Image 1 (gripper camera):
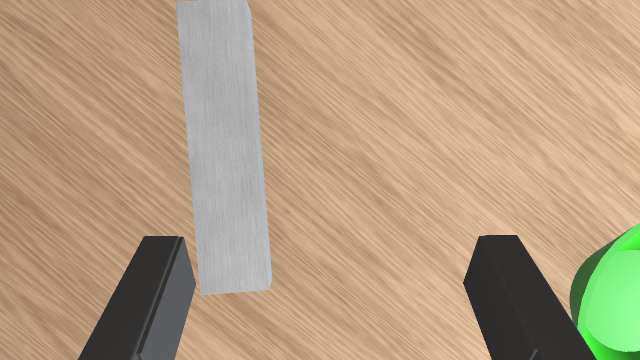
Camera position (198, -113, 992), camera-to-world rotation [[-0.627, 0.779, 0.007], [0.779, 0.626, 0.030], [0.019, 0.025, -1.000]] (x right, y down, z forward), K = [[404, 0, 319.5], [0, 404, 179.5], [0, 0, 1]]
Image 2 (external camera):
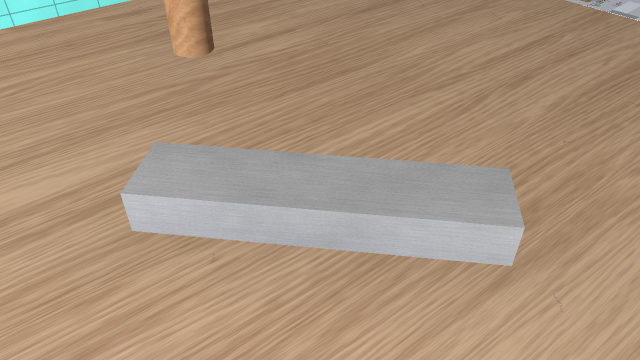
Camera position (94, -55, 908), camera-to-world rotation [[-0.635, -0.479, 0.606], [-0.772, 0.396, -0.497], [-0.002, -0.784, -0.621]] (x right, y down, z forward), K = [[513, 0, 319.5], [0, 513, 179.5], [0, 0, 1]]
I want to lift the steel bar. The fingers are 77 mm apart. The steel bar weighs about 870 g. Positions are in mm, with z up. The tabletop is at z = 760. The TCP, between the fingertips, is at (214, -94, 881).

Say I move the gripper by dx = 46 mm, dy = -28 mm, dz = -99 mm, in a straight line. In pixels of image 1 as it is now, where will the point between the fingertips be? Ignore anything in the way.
(224, 253)

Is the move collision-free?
Yes
